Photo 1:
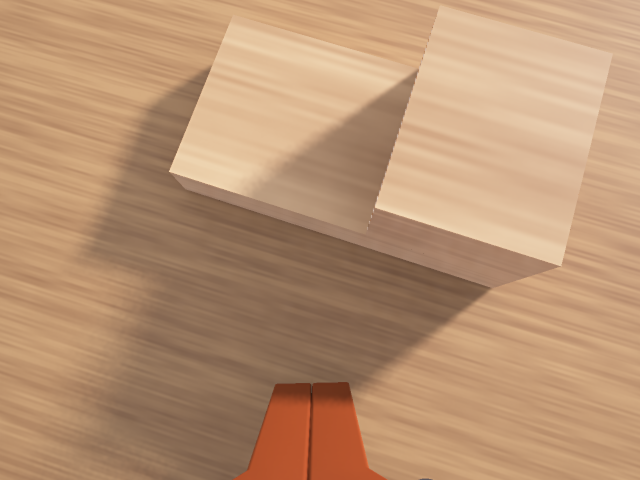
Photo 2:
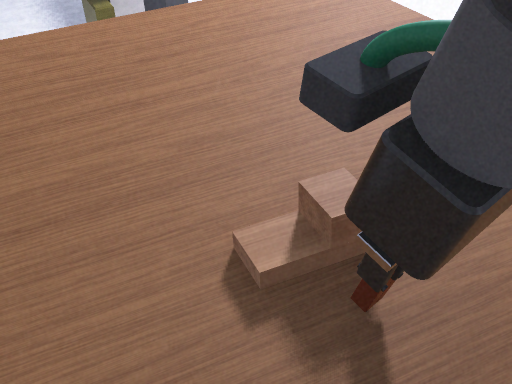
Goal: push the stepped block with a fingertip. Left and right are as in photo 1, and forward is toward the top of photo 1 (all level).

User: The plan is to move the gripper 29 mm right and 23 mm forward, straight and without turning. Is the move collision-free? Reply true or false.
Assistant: true

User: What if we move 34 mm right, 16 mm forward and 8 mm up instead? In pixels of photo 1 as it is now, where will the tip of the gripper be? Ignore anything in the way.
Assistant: [447, 345]
